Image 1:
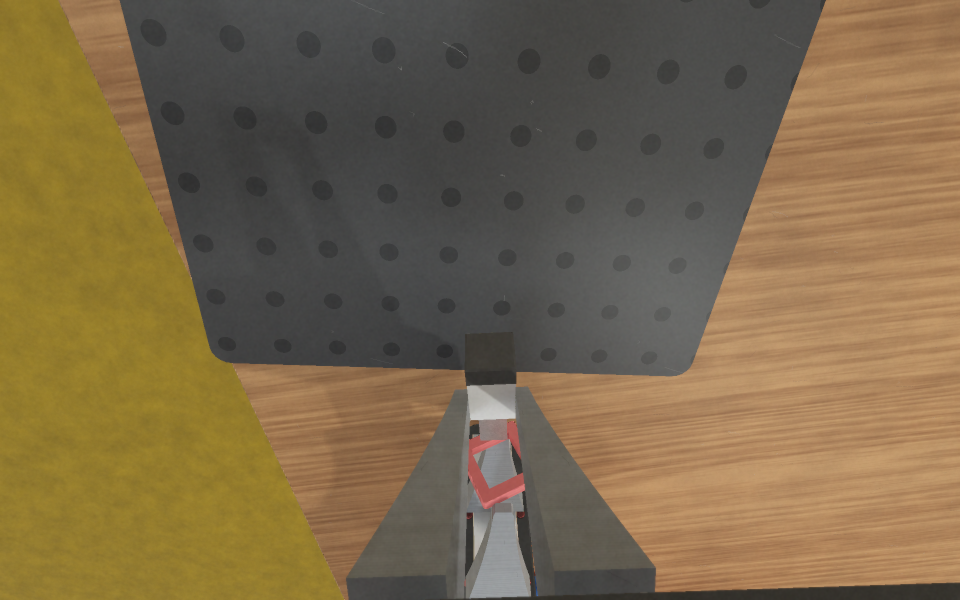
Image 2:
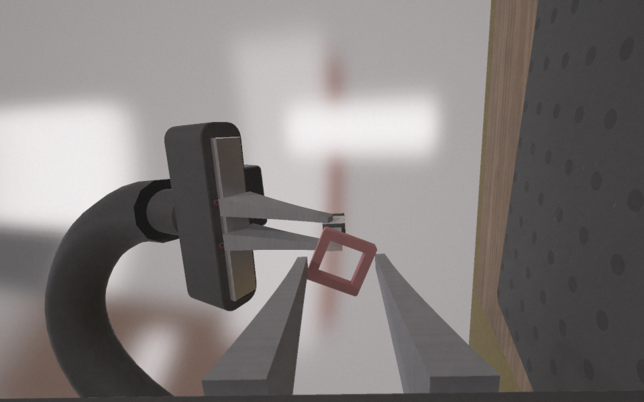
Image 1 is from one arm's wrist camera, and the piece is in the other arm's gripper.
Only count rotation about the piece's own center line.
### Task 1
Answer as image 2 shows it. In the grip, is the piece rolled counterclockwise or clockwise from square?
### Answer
Clockwise
